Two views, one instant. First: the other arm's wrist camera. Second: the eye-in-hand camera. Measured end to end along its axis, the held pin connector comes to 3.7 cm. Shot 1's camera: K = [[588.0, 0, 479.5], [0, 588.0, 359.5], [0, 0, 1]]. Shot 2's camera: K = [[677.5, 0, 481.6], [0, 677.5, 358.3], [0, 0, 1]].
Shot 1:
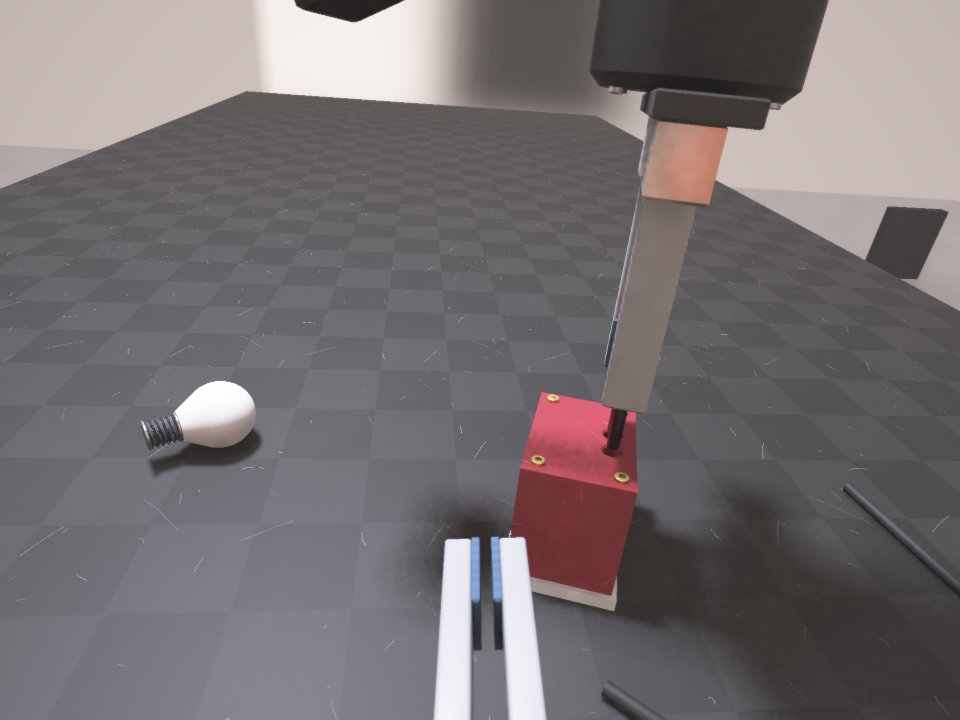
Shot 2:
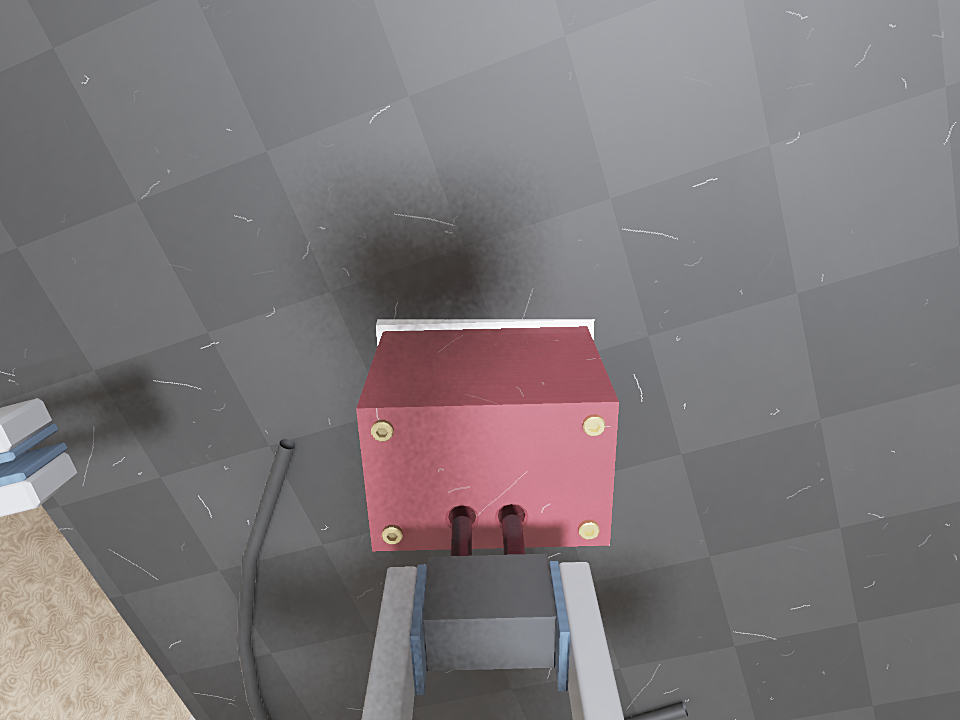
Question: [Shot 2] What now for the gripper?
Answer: It's lined up and straight, so push it straight in.
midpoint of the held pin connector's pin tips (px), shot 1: [613, 438]
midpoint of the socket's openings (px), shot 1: [611, 442]
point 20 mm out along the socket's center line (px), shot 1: [622, 396]
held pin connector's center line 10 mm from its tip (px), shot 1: [618, 415]
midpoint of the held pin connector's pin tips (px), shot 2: [486, 523]
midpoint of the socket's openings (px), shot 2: [486, 518]
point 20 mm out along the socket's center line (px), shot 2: [488, 575]
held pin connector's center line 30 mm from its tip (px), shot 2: [489, 617]
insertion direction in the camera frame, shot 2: [-0.01, -0.40, 0.91]
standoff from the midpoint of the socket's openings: 2.0 mm
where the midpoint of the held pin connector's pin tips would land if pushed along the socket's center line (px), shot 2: [486, 518]
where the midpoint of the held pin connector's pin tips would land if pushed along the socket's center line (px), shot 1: [612, 442]
